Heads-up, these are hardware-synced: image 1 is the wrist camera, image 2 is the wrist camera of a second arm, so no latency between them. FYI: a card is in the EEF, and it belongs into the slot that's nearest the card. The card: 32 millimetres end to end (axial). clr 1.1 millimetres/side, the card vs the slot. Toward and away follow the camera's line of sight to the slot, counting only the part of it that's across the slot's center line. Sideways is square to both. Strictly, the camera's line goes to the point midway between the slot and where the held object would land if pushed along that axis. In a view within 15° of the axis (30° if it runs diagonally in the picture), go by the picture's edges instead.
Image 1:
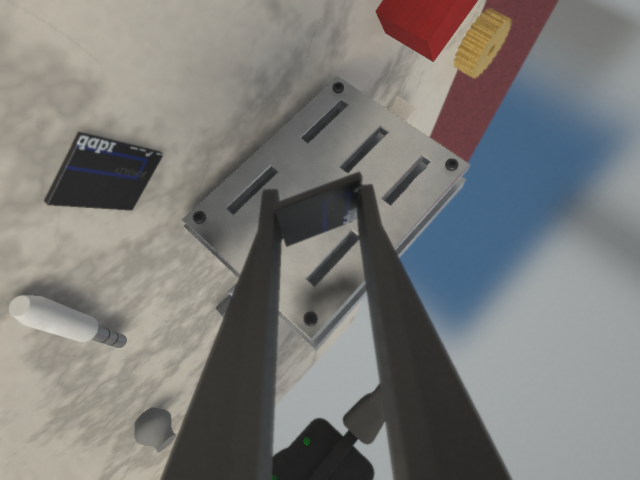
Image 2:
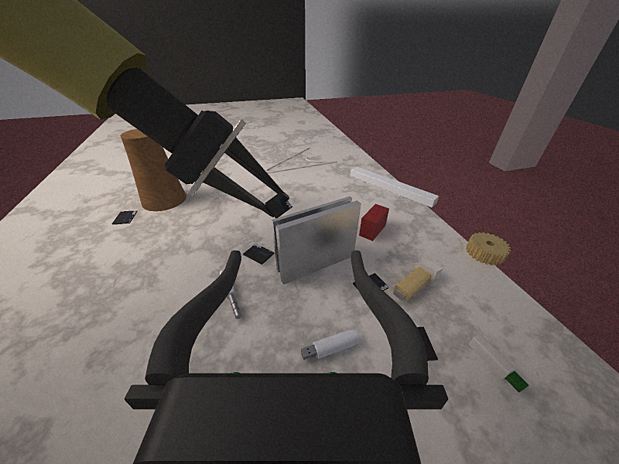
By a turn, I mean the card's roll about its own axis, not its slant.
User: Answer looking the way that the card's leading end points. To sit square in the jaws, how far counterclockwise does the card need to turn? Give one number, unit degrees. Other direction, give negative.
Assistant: -19
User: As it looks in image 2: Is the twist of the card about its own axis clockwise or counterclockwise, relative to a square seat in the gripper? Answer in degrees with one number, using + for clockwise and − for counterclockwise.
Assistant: 19
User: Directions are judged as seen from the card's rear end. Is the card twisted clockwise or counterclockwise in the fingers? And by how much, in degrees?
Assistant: counterclockwise, 19°
